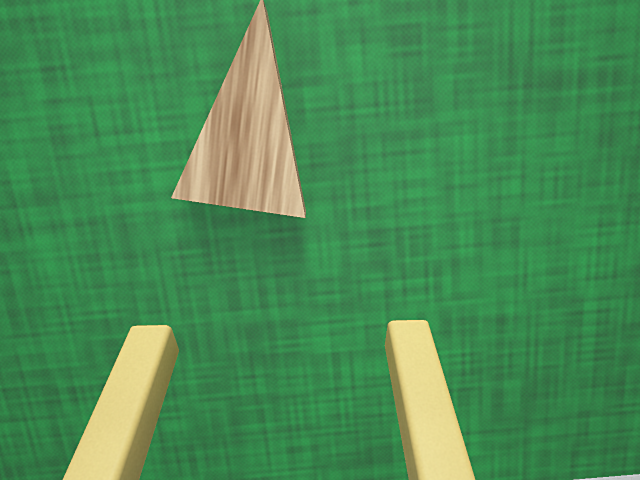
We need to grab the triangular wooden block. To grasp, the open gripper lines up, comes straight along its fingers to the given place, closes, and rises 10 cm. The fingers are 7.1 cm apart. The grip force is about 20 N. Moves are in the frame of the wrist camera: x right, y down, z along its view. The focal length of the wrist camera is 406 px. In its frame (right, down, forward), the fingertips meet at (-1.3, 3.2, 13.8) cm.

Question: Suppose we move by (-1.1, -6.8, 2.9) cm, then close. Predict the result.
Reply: It's held firmly, and lifts cleanly.
